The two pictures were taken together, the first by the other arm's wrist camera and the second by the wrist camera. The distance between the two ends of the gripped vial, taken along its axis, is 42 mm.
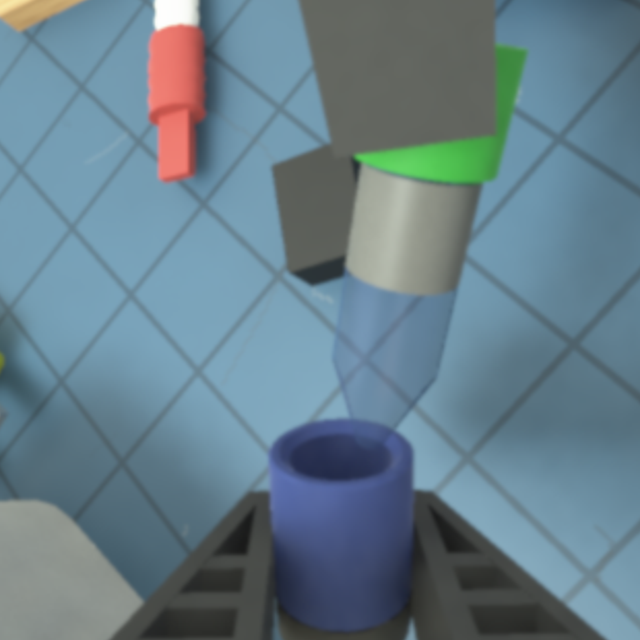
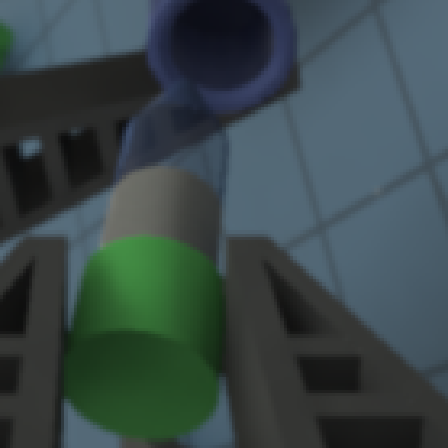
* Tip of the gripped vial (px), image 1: [369, 441]
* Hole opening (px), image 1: [340, 448]
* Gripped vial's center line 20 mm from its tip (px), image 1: [402, 276]
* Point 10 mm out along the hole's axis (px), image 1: [339, 371]
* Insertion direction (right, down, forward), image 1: [0.02, 0.94, 0.34]
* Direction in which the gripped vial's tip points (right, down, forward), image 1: [-0.13, 0.89, 0.45]
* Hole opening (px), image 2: [221, 46]
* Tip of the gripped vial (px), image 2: [185, 89]
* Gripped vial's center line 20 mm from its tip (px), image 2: [166, 207]
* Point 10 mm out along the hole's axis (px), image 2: [225, 84]
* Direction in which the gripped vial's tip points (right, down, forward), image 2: [0.13, -0.53, 0.84]
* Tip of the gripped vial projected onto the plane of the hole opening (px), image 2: [185, 77]
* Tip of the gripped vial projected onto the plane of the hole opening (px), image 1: [369, 468]
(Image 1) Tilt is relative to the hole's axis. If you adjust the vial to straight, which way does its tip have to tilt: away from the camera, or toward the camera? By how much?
Toward the camera, 7 degrees
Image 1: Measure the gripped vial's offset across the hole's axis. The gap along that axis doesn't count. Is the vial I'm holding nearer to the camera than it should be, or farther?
It's nearer than it should be.
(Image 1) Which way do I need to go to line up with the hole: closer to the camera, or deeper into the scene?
Deeper into the scene.
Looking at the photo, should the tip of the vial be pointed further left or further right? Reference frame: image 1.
It should be pointed further right.
